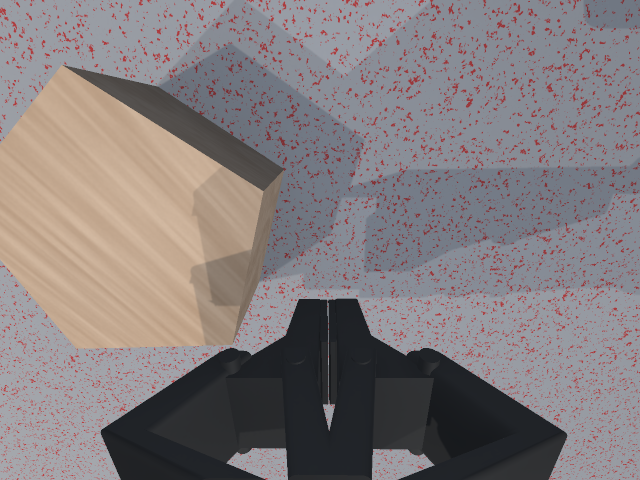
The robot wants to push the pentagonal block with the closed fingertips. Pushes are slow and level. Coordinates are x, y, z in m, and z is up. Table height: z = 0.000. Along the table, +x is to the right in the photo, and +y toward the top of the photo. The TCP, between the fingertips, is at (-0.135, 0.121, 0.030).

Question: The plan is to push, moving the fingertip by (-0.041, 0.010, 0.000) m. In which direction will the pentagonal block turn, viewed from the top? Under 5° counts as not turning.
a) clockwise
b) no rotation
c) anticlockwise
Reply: a

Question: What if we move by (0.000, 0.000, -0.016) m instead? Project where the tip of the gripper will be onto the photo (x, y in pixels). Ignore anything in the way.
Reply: (327, 301)

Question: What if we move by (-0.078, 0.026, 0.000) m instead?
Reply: (71, 256)

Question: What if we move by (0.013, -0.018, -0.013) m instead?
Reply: (359, 344)

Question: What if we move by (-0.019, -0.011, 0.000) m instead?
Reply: (272, 353)
